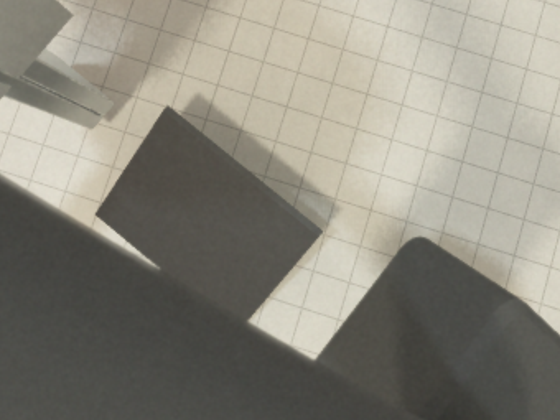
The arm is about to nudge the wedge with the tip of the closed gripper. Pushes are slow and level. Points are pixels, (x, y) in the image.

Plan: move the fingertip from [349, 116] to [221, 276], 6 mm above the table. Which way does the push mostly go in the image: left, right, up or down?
down

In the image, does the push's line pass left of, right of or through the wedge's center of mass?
Right of it

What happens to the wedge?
It slides, and turns clockwise by about 35° (seen from above).
